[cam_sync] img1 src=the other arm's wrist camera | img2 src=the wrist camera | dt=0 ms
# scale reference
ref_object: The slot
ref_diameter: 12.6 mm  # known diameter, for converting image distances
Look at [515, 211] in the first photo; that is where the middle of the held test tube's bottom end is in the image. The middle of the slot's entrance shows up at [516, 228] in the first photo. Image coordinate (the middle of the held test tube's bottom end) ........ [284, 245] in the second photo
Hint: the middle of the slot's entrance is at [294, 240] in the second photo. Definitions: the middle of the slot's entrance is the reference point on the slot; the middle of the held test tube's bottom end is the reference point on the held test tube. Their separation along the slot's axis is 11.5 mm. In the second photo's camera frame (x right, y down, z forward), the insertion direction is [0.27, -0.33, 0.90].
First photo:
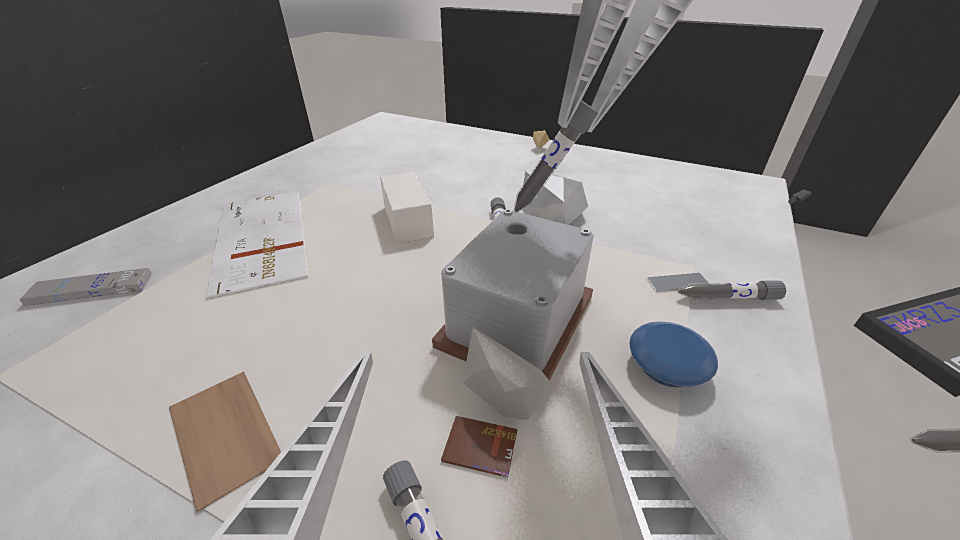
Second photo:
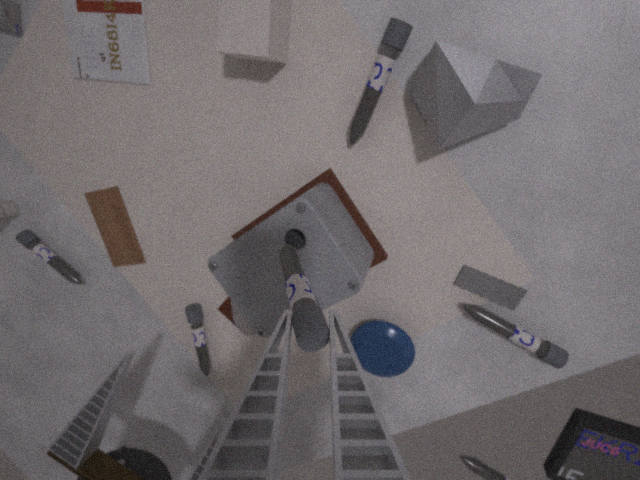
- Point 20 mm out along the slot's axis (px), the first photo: [518, 199]
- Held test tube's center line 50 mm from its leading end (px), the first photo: [565, 139]
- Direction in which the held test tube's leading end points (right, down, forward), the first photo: [-0.52, 0.72, 0.46]
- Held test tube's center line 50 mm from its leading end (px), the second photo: [303, 304]
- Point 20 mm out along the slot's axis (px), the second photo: [281, 253]
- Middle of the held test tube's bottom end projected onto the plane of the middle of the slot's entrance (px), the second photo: [292, 238]
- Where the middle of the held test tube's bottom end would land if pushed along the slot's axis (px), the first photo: [514, 228]
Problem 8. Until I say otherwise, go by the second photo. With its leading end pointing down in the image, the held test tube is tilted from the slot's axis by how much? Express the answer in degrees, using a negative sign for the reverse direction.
-10
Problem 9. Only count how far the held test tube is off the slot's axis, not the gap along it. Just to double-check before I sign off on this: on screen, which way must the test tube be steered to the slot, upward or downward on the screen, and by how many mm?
Downward, 1.0 mm
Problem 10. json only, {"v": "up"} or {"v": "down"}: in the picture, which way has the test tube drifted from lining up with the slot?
{"v": "up"}
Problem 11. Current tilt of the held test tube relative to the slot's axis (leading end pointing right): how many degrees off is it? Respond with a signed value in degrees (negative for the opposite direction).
-29
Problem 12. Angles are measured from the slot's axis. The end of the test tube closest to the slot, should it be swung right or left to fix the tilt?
It should be swung right.
